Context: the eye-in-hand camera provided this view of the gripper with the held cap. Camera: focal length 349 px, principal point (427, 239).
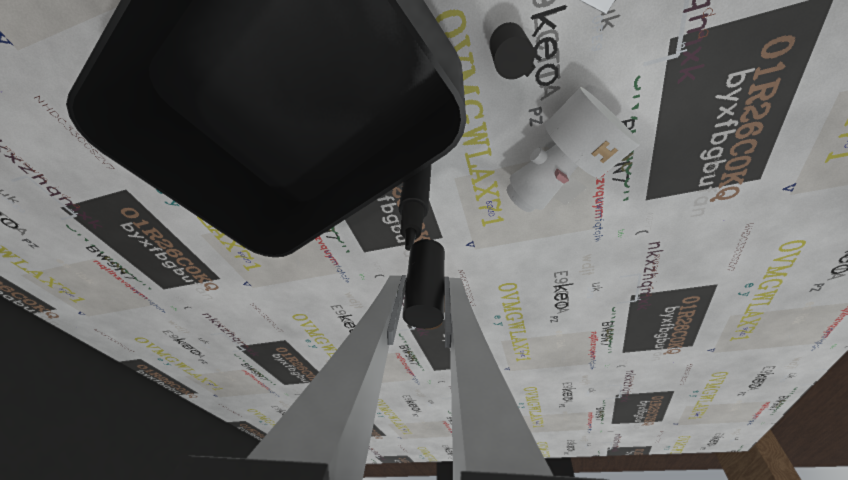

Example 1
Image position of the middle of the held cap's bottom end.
(427, 251)

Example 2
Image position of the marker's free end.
(408, 248)

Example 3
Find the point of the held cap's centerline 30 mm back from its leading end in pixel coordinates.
(423, 311)

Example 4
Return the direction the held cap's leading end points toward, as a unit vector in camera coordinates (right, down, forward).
[0.05, -0.68, 0.73]

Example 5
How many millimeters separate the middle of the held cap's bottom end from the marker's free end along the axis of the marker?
10.7 mm

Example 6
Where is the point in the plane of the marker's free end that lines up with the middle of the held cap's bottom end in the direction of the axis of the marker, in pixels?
(428, 233)

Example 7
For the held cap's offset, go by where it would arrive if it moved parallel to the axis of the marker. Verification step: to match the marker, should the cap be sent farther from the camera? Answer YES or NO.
YES

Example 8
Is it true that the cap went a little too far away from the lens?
No

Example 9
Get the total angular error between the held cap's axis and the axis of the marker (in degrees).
0.0°
